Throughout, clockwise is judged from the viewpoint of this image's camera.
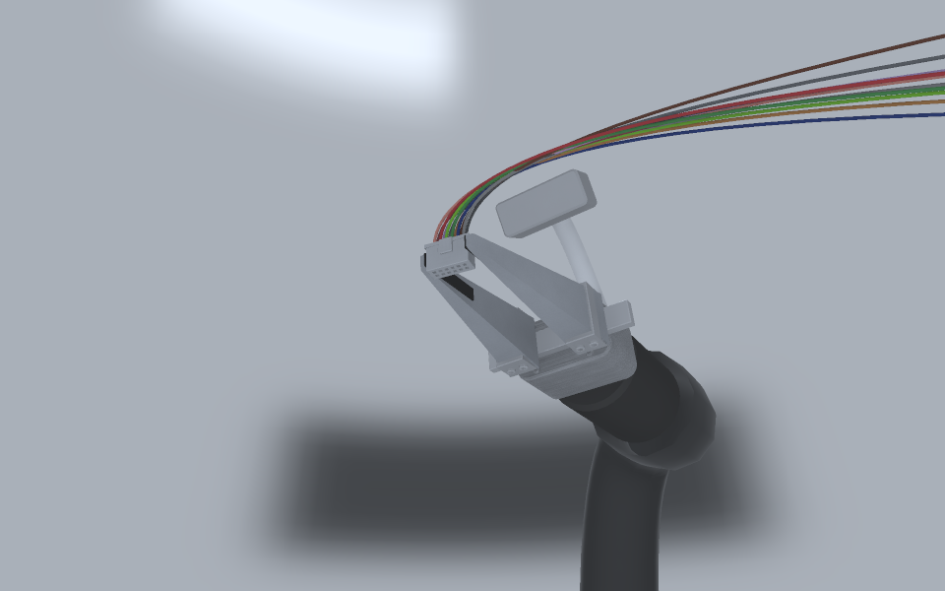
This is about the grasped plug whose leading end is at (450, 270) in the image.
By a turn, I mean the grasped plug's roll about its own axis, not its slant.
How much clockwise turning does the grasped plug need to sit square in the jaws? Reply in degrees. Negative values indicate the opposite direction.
-12
